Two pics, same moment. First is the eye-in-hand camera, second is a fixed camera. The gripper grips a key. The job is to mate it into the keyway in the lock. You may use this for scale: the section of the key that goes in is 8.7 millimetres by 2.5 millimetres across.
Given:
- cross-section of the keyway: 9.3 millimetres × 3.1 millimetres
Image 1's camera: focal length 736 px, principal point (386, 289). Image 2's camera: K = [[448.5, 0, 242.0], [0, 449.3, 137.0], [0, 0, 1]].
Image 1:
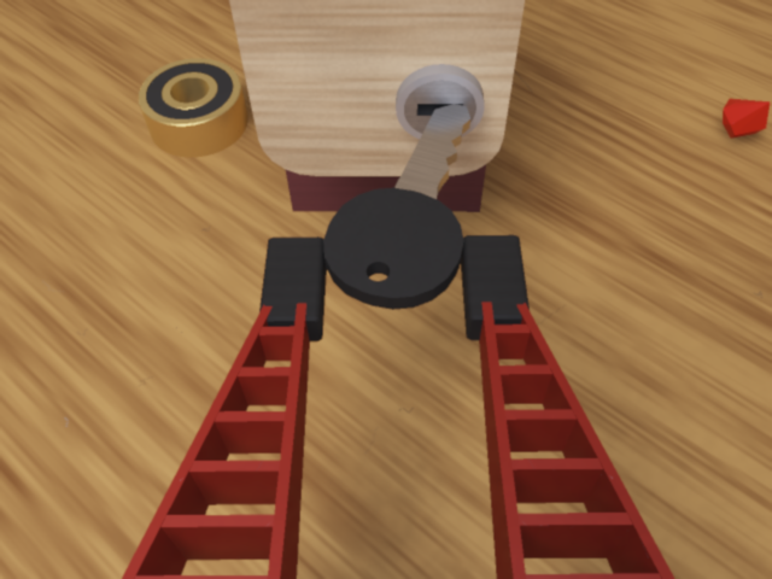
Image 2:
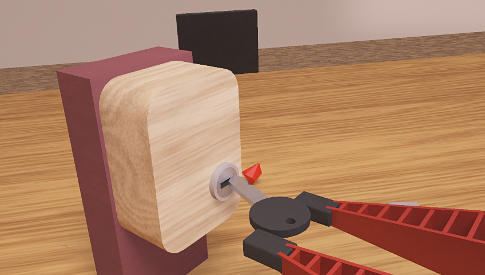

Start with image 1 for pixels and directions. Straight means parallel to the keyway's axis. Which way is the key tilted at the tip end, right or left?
Right

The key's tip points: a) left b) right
b

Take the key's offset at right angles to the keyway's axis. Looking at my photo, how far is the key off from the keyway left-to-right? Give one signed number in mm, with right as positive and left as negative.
+4.0 mm

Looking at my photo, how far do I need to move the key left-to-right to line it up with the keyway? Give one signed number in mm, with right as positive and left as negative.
-4.0 mm

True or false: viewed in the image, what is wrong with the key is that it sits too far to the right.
True
